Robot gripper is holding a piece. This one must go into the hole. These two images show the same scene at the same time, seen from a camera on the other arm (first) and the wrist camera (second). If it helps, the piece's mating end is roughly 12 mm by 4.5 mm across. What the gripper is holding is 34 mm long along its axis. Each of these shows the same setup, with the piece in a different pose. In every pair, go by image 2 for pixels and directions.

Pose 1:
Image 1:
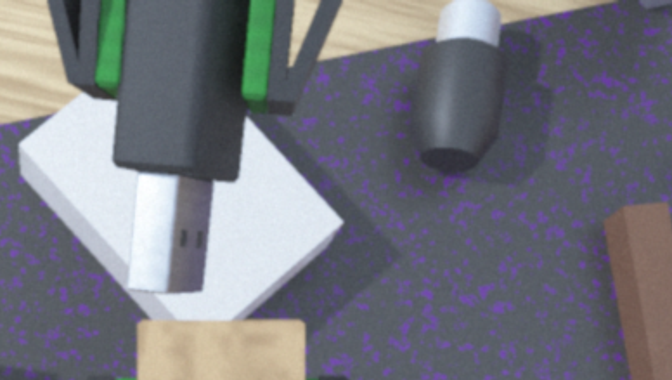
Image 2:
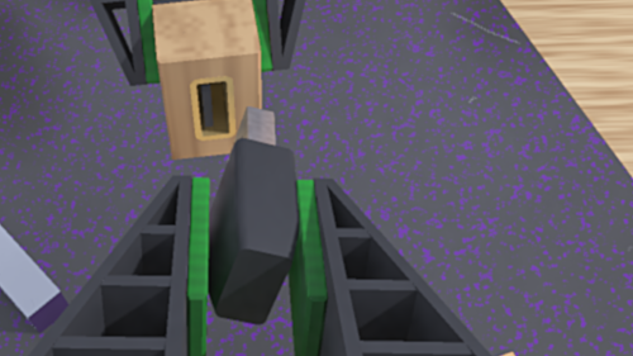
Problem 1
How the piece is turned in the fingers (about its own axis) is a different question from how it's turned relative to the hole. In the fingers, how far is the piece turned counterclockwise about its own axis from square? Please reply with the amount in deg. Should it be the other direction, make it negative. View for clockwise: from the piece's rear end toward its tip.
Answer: -15
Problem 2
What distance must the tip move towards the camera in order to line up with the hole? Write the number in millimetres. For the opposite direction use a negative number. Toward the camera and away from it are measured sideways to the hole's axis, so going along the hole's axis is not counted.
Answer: 2

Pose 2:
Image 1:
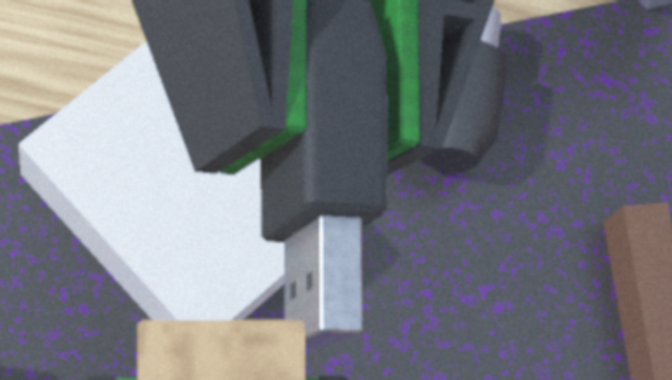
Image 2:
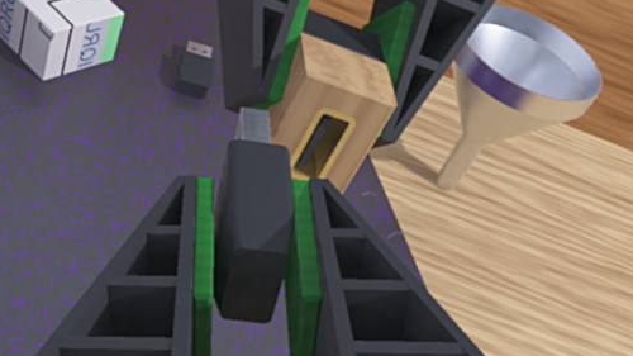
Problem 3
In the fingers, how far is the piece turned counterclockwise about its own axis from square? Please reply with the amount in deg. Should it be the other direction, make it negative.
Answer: -8
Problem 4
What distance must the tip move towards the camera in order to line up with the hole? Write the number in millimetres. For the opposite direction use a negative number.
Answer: -3
